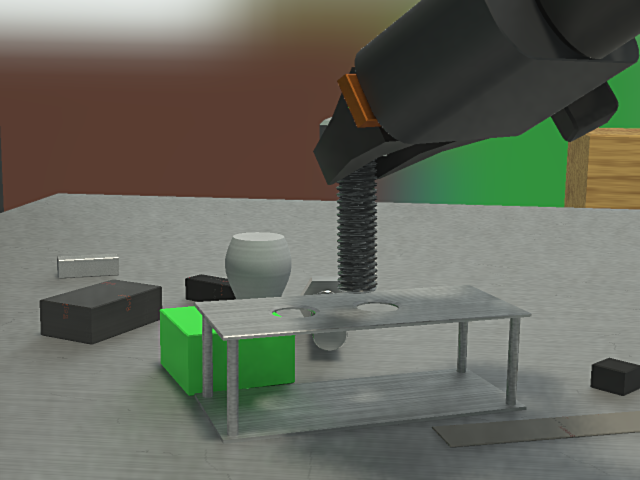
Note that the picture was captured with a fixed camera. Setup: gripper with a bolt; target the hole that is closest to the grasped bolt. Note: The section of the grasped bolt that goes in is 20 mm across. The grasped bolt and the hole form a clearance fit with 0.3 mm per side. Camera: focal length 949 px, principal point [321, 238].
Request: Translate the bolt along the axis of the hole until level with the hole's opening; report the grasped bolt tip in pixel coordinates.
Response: [357, 304]
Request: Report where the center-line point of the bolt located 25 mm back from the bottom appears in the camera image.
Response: [357, 238]
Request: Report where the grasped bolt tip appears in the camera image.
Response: [357, 288]
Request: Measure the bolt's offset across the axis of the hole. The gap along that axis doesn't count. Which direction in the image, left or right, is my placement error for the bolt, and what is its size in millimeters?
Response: Left, 10 mm
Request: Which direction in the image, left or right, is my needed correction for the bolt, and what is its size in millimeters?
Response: Right, 10 mm
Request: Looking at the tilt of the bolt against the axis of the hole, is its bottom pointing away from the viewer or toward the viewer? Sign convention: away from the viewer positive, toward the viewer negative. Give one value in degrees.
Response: 2
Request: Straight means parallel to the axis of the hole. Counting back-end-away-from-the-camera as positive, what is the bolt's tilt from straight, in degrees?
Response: -2 degrees
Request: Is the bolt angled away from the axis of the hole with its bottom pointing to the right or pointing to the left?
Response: Right
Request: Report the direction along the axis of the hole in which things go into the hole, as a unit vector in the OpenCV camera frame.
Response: [-0.02, 0.98, 0.17]
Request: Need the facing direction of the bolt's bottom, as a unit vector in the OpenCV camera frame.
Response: [0.02, 0.98, 0.21]
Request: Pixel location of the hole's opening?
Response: [377, 305]
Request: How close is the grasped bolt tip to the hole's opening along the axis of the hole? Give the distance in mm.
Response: 8 mm
